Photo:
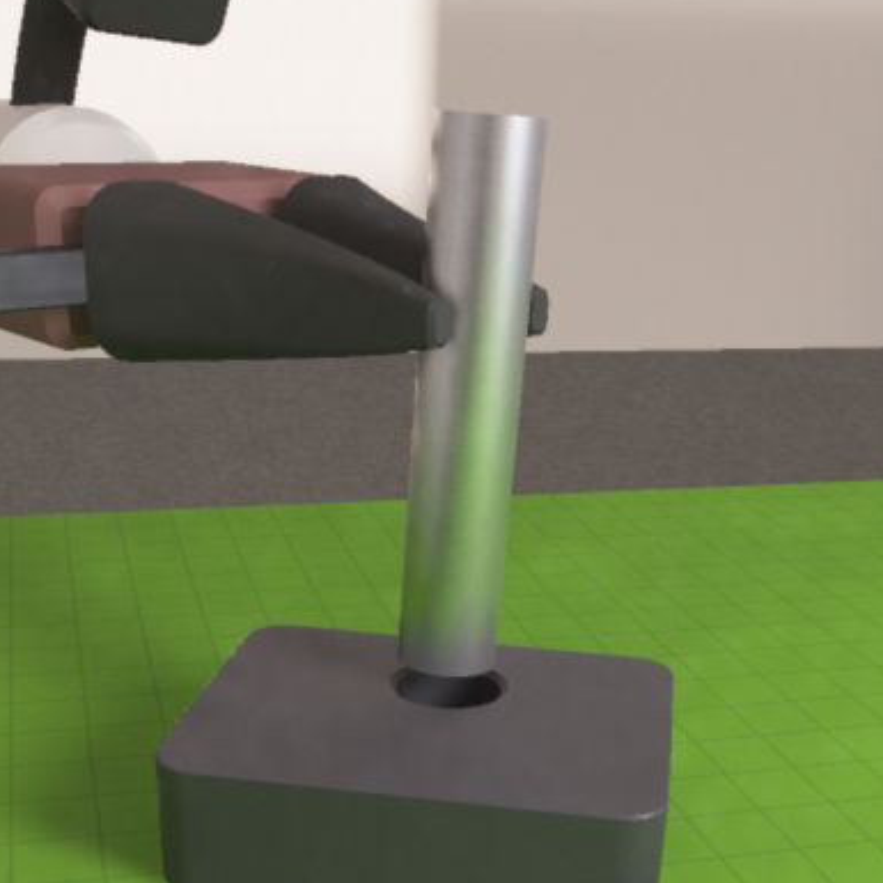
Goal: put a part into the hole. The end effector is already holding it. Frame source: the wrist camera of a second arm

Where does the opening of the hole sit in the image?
(448, 683)
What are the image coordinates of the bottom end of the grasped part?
(445, 658)
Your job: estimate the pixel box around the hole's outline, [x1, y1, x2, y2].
[395, 663, 501, 705]
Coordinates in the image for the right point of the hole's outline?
(501, 685)
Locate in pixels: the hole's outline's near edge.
(447, 705)
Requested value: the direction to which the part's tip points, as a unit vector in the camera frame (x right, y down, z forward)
[-0.08, 0.90, 0.43]
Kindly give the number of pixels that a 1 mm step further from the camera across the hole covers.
2.2
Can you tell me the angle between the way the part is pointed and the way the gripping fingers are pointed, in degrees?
90°
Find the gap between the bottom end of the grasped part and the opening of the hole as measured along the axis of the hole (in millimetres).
4.4 mm
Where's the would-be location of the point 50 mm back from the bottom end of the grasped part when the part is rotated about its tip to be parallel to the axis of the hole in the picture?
(456, 380)
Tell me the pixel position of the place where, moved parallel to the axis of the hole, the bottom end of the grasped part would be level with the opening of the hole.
(445, 680)
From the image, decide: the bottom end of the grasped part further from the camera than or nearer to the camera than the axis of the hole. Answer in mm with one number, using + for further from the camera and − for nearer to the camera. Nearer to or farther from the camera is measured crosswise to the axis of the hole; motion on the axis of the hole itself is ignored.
1.4
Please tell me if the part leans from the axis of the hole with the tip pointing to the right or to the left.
left
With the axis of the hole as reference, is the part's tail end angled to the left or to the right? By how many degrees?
right, 2°
